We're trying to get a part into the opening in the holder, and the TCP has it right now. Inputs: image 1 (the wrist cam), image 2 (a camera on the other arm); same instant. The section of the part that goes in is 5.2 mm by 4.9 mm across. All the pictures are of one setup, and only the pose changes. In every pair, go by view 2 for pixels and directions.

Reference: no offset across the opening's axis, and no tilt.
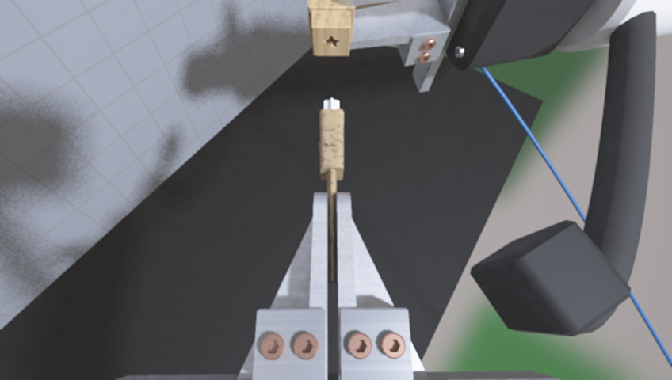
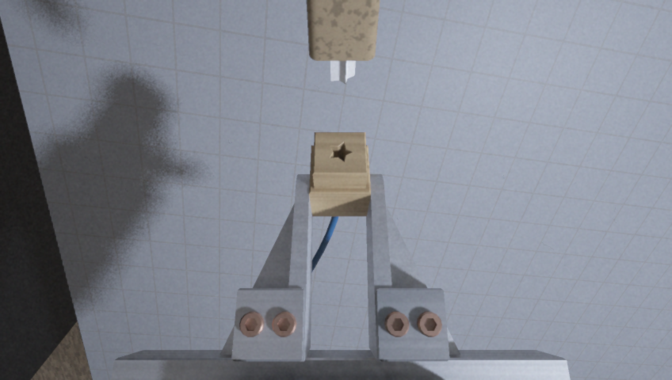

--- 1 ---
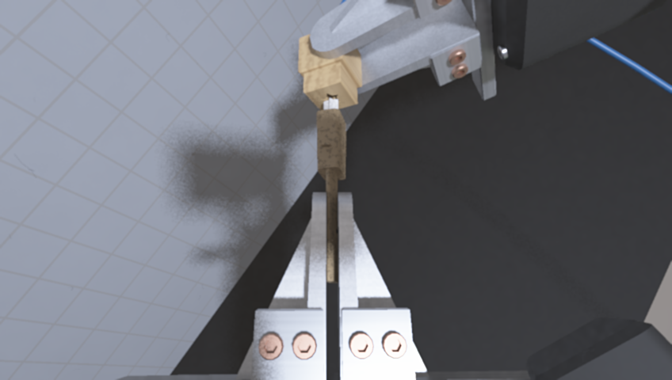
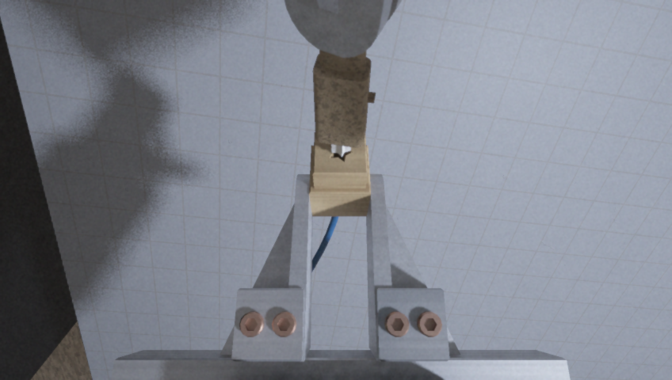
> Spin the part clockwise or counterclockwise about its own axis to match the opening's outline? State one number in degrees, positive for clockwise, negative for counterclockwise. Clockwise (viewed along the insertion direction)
-11
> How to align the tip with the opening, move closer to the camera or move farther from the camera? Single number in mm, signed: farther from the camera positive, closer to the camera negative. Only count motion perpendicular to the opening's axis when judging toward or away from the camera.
0.2
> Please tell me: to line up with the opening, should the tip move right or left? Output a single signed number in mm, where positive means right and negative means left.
-0.1
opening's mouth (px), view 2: [340, 151]
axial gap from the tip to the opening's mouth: 1.4 mm

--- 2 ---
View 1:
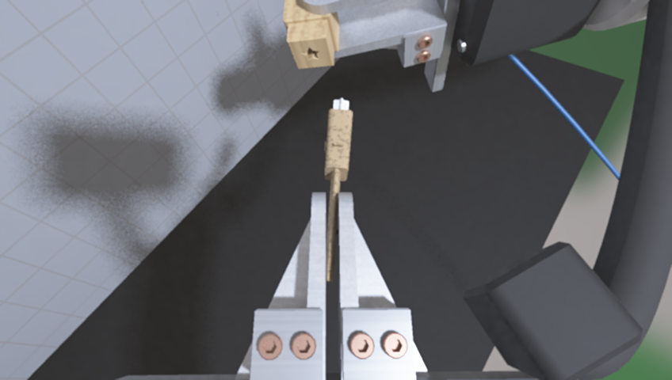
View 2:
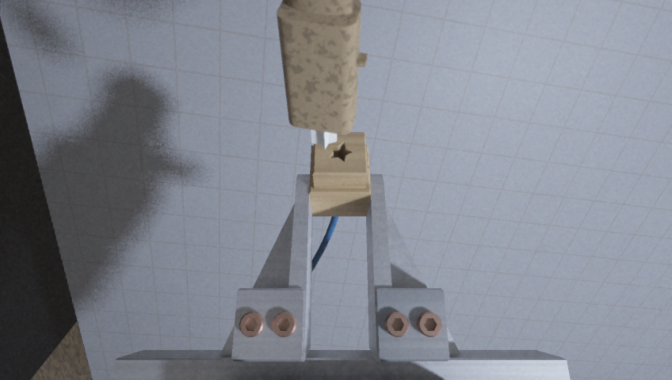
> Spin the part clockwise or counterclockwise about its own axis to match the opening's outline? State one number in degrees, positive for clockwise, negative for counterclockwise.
-12
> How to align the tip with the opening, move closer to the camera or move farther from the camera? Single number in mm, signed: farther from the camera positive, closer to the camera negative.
10.8
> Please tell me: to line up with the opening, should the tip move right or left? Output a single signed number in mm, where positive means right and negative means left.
3.8
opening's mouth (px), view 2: [340, 151]
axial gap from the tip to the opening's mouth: 19.3 mm

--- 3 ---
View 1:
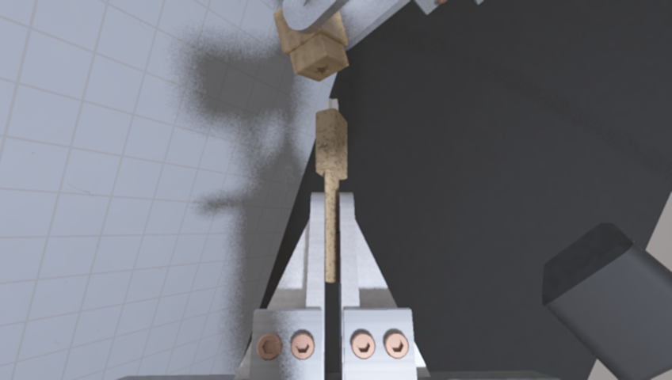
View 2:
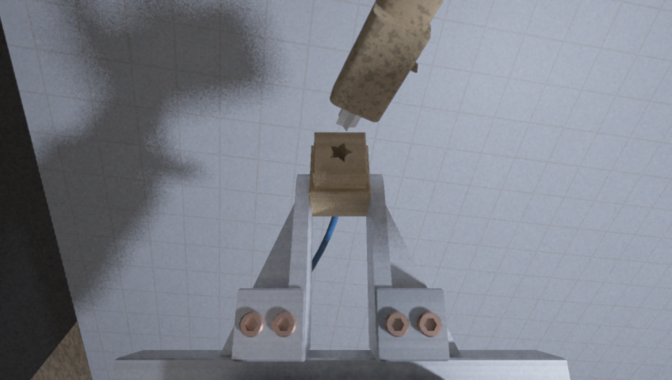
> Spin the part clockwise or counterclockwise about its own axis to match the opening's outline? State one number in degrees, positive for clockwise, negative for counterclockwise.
-12
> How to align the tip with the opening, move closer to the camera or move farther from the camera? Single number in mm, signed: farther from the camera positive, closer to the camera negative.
0.7
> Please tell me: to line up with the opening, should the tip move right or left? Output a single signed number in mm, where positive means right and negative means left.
-1.1
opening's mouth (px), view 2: [340, 151]
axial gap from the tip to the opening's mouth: 12.7 mm

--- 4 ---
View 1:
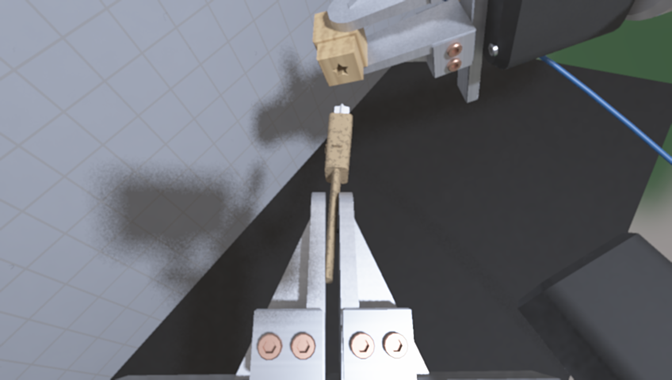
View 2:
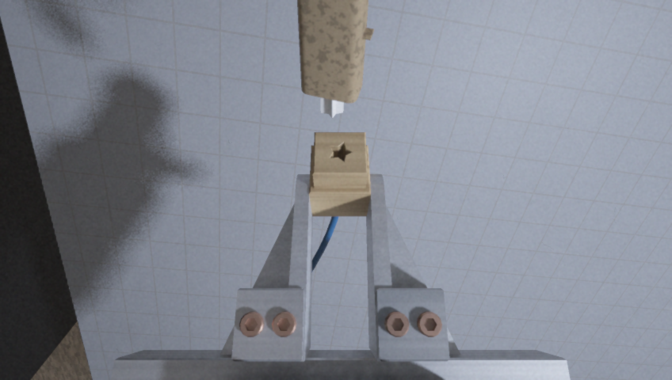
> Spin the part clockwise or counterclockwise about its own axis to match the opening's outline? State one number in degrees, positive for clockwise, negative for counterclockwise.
-16
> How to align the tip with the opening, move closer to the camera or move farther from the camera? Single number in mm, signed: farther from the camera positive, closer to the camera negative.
0.2
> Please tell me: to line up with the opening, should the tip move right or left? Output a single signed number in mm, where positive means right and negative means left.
2.1
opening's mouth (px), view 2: [340, 151]
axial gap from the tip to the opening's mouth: 16.6 mm

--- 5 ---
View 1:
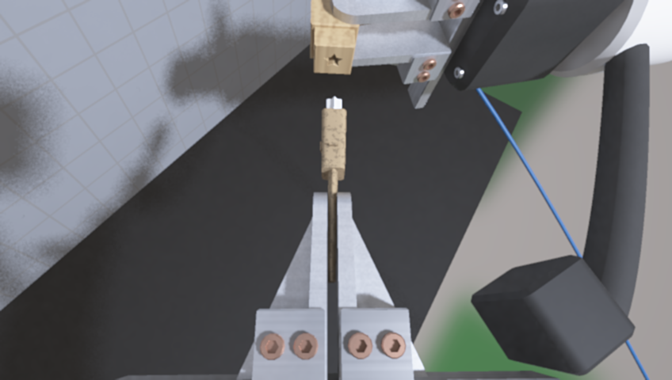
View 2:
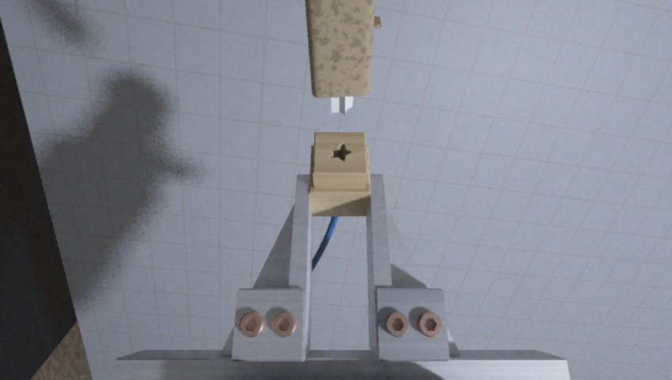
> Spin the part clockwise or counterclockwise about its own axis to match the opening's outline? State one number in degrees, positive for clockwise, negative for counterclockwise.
4
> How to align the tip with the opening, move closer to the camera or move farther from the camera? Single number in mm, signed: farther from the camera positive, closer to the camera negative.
0.2
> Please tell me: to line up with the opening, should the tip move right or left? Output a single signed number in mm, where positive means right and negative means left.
0.0
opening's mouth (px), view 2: [340, 151]
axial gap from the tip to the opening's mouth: 17.5 mm
